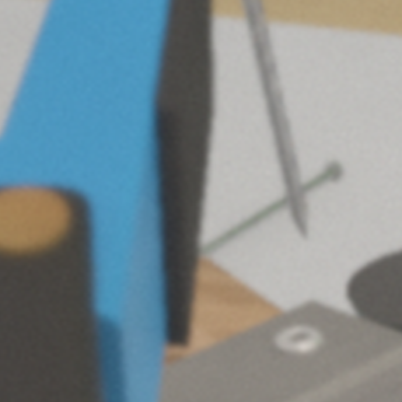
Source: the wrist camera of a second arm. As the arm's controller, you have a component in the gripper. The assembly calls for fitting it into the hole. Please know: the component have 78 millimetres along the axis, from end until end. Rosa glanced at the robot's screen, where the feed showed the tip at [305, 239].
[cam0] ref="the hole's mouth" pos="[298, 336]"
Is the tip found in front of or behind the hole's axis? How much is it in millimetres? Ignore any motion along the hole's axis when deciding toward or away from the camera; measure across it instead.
5.7 mm behind

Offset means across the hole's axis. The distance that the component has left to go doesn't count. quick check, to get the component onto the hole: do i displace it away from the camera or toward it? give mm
toward the camera, 5.7 mm

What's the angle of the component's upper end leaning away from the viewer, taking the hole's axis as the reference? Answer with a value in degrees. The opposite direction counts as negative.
-4

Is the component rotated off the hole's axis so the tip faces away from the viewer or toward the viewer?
away

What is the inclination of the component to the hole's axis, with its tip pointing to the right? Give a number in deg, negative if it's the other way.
7

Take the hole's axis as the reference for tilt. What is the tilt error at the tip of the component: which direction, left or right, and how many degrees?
Right, 7°
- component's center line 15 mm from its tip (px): [280, 128]
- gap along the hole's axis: 10.1 mm
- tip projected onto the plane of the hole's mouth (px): [311, 315]
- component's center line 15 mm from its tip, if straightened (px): [296, 122]
